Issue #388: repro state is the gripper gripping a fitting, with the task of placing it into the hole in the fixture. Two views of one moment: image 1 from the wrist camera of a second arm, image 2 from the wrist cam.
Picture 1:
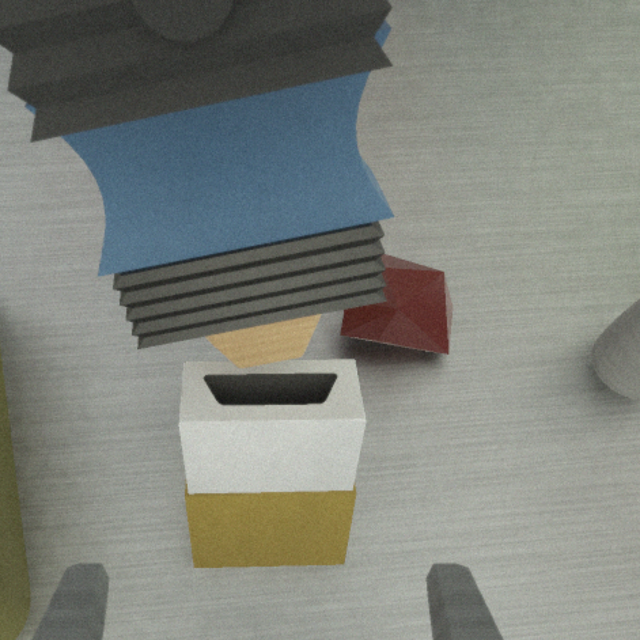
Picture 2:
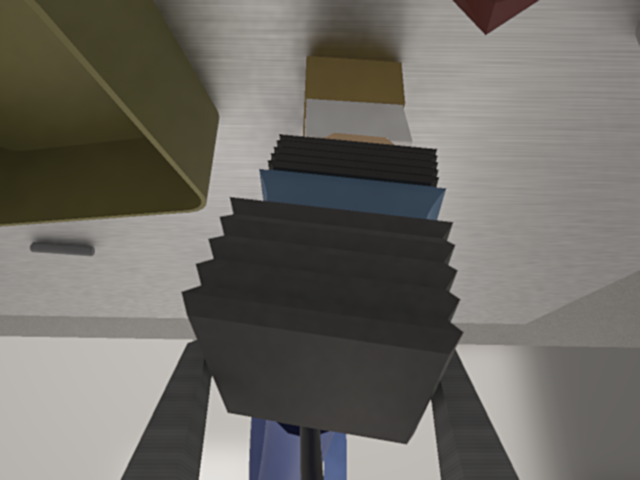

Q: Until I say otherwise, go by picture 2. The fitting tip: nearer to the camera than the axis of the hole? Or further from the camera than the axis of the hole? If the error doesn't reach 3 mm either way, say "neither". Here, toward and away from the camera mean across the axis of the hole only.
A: nearer
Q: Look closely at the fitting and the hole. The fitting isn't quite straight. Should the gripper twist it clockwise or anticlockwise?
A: clockwise
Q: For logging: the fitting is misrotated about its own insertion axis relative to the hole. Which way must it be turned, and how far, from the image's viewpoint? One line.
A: clockwise 4 degrees
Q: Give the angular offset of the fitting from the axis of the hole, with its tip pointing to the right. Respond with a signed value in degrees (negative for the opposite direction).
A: +9
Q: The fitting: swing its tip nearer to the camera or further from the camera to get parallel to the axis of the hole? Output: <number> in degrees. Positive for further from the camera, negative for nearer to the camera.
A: -4
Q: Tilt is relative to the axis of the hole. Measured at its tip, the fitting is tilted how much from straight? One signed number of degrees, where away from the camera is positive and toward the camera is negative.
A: +4°
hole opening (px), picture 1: [271, 389]
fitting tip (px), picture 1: [269, 354]
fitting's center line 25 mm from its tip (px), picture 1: [250, 267]
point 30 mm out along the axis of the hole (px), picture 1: [273, 284]
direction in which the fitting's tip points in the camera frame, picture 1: [0.16, 0.68, 0.72]
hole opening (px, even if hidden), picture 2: [355, 159]
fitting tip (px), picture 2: [359, 142]
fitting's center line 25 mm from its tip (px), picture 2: [352, 181]
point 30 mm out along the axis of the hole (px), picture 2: [361, 210]
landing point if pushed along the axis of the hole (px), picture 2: [359, 139]
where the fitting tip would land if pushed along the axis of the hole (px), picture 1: [269, 360]
